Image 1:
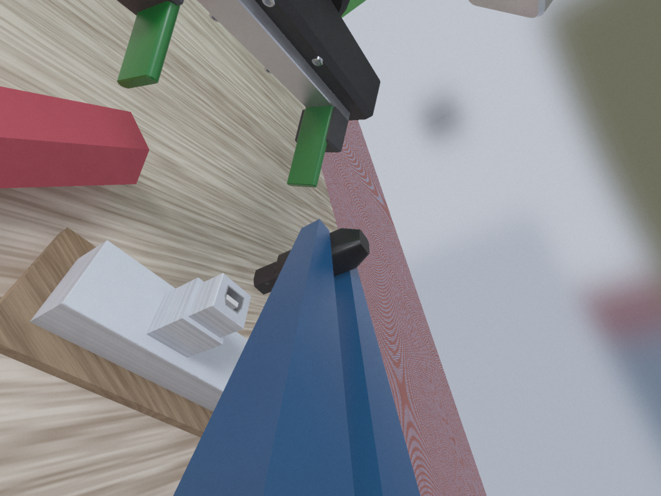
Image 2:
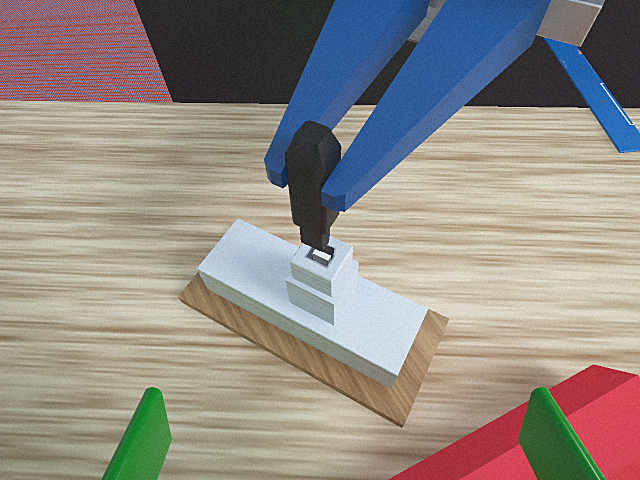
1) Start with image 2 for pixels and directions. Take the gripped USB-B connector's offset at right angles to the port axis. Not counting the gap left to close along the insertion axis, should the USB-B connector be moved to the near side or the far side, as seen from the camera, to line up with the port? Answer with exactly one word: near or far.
far
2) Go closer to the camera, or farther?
Farther.
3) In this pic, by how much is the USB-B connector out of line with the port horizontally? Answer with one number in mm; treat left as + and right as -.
+1.3 mm
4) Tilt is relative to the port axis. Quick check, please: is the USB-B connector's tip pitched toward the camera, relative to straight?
Yes
